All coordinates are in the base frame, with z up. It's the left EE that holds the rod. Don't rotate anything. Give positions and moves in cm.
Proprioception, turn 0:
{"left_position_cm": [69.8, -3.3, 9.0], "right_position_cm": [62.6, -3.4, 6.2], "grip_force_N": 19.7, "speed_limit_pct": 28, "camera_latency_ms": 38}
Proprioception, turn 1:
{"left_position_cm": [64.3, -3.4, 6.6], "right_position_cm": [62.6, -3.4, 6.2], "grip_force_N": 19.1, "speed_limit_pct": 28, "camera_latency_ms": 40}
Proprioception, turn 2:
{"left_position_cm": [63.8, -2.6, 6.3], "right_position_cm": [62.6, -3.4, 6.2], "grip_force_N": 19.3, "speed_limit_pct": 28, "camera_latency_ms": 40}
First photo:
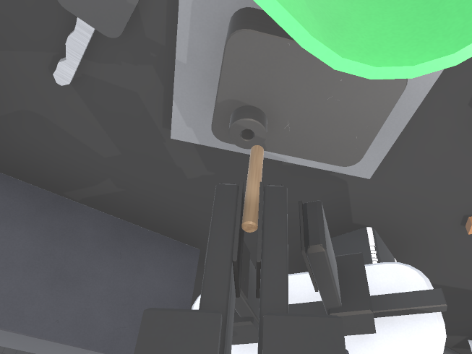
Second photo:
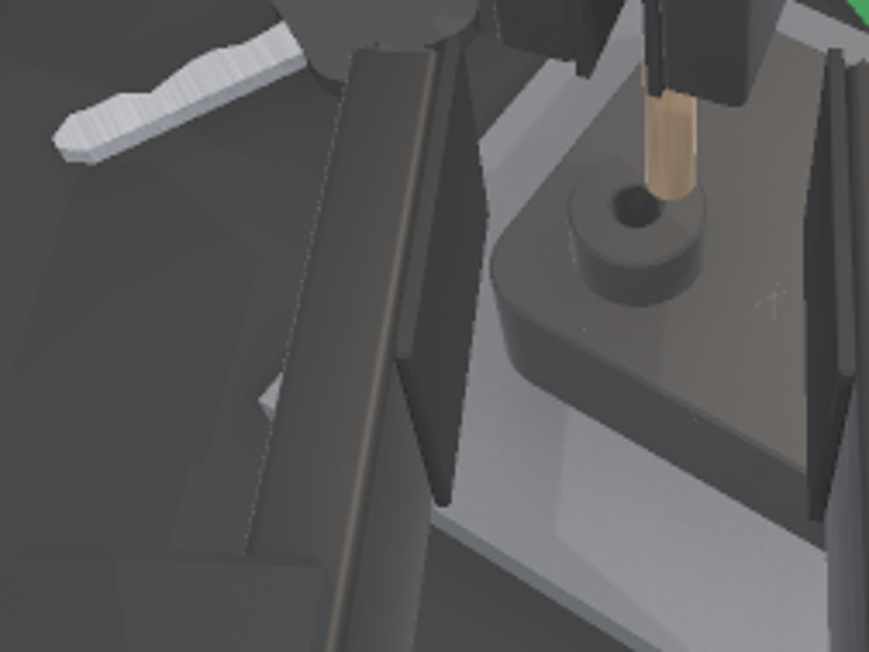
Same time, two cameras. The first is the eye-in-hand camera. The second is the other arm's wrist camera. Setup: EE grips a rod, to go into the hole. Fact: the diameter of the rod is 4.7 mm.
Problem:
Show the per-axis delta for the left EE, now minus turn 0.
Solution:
[-6.0, 0.7, -2.7]
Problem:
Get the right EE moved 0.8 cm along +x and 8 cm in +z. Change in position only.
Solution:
[0.8, 0.0, 8.0]
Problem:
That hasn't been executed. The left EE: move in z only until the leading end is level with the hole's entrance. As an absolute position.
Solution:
[63.8, -2.6, 5.6]
